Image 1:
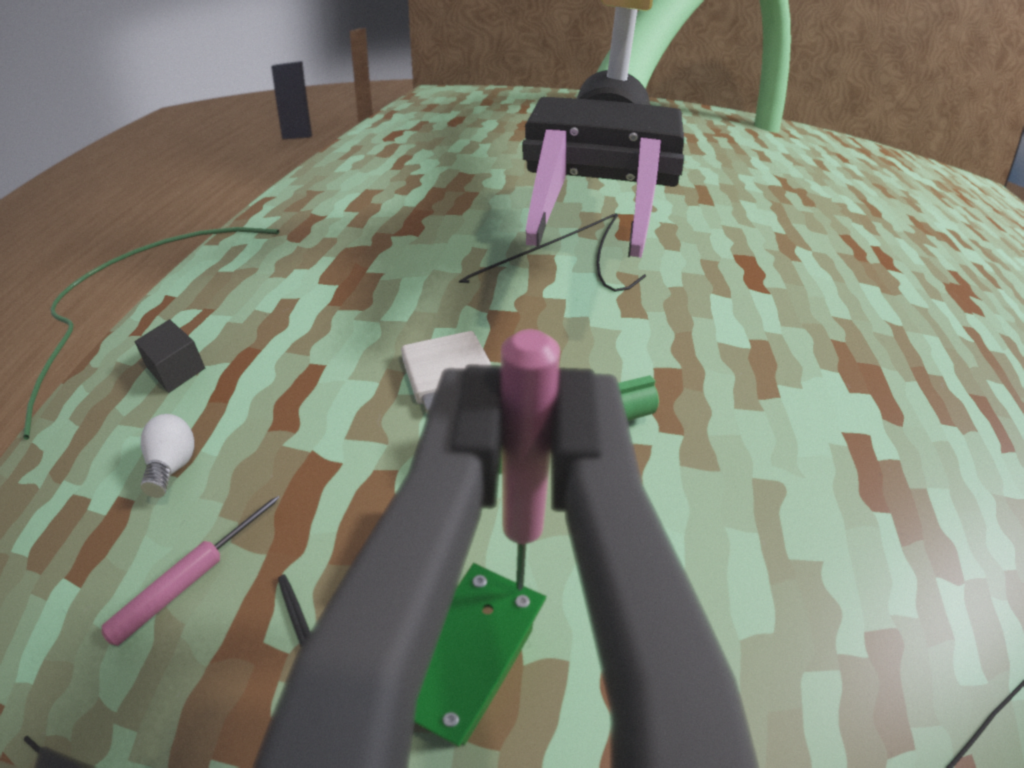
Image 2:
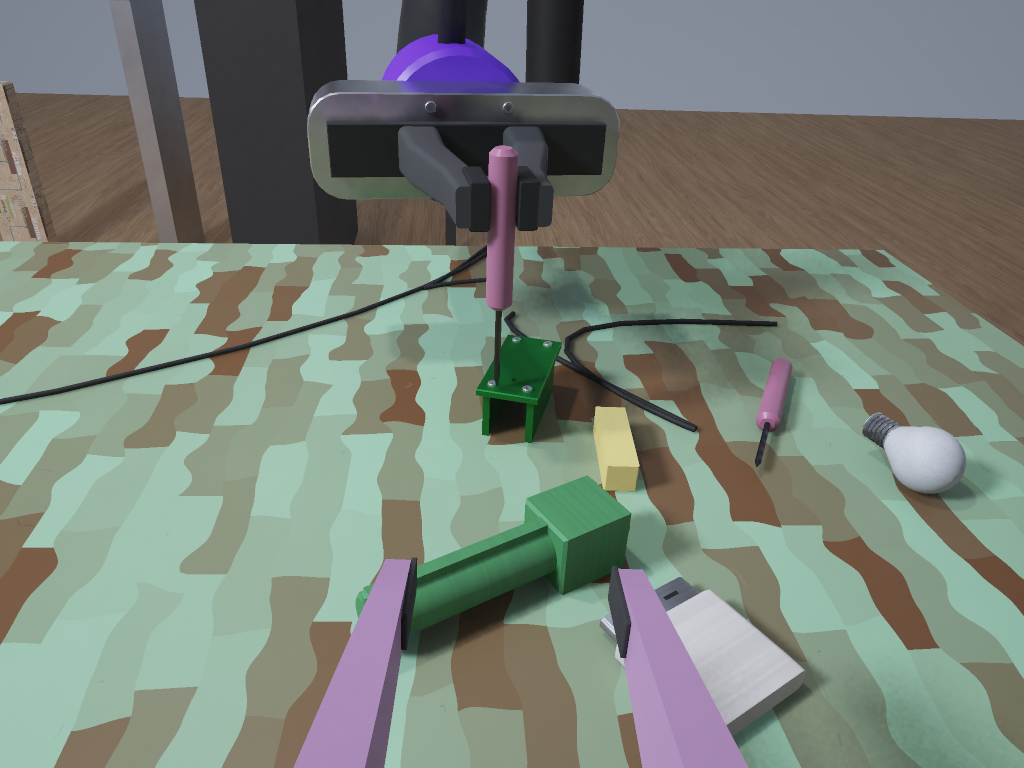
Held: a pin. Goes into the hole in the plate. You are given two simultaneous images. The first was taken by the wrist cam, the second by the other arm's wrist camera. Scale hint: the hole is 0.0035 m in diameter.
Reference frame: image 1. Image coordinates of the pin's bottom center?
(519, 590)
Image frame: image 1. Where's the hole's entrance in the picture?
(487, 608)
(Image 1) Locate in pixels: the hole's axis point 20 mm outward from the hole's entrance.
(485, 579)
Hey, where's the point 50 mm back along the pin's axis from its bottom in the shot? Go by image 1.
(524, 494)
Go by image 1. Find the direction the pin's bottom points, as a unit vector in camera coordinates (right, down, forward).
[-0.01, 0.75, 0.66]
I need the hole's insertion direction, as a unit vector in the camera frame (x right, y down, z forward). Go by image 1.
[-0.01, 0.75, 0.66]
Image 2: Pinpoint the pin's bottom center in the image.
(496, 385)
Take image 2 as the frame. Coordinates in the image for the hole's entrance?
(515, 379)
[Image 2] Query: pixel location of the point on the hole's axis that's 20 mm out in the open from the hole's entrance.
(517, 336)
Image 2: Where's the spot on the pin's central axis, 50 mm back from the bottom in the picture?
(500, 268)
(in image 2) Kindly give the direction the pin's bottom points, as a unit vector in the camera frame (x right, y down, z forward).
[-0.04, 0.86, 0.51]
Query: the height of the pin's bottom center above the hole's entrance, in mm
1 mm
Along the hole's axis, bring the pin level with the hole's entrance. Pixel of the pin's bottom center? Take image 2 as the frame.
(496, 388)
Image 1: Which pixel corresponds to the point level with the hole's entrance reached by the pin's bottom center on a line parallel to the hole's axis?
(519, 592)
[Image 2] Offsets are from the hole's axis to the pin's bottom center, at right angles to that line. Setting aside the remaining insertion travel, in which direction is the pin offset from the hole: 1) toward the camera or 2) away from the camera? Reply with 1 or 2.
1
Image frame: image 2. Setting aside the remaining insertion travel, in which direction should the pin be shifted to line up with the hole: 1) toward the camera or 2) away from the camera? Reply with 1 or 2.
2
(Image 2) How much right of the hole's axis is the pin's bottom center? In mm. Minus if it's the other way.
-8
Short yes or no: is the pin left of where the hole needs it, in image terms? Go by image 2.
Yes
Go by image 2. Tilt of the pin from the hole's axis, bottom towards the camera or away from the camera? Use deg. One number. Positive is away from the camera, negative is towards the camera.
0
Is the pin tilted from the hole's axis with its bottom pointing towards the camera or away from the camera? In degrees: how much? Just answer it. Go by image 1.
0°
